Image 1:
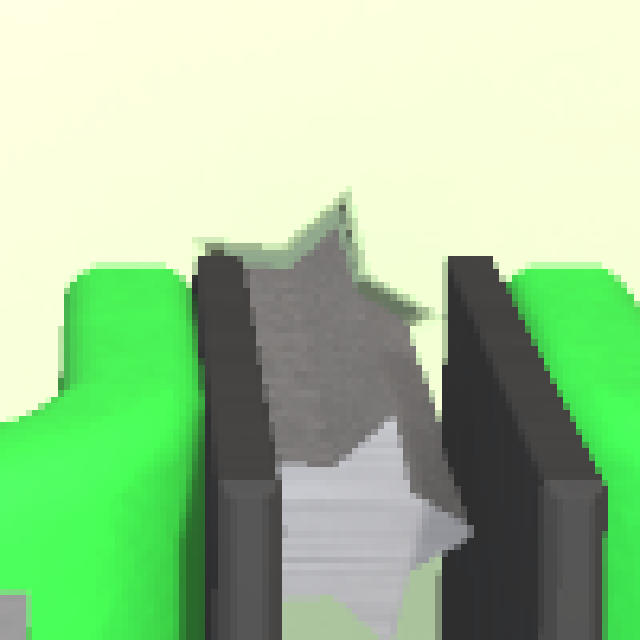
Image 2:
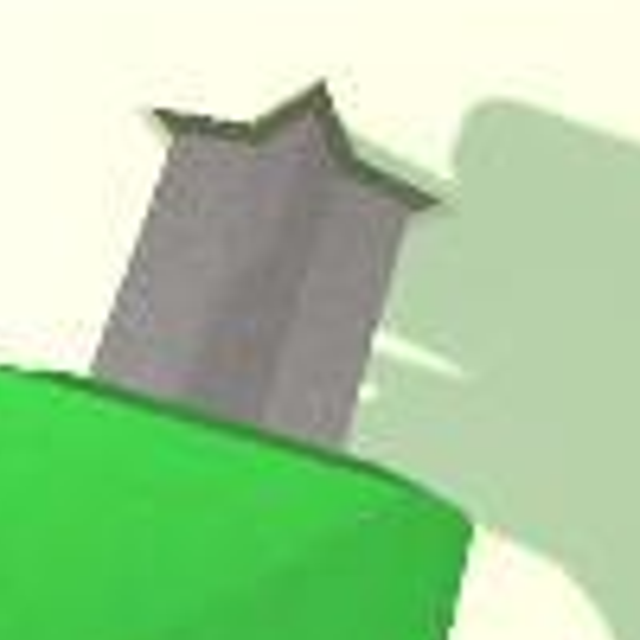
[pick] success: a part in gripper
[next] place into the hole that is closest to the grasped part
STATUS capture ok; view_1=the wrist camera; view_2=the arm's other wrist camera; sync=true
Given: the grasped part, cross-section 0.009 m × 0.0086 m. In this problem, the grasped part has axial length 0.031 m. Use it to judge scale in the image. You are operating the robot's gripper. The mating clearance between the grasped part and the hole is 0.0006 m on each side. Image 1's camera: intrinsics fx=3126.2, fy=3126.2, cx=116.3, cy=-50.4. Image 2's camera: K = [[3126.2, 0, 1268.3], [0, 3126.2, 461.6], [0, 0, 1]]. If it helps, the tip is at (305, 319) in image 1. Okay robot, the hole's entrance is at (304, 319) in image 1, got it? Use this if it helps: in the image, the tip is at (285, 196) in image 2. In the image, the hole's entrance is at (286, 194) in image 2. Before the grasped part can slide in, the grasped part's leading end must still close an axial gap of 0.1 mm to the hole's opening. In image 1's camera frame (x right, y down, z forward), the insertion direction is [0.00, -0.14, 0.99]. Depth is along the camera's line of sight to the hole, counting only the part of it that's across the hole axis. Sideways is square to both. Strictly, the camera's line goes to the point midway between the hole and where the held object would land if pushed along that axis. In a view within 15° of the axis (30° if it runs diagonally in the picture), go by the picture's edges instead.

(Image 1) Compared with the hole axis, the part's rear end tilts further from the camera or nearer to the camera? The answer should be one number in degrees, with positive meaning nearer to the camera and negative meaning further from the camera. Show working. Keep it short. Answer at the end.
If it were straight, the part would be seen about 15° from end-on
It's seen about 15° from end-on
Its rear end leans 15 - 15 = 0°
Final answer: 0
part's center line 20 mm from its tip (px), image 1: (334, 445)
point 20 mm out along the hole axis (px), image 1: (333, 444)
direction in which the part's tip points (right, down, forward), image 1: [0.00, -0.14, 0.99]
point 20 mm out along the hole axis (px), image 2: (160, 586)
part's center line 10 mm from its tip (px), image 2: (226, 381)
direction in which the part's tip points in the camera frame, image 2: [0.00, -0.73, 0.68]
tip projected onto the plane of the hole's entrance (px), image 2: (286, 194)
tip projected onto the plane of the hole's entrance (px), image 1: (304, 319)
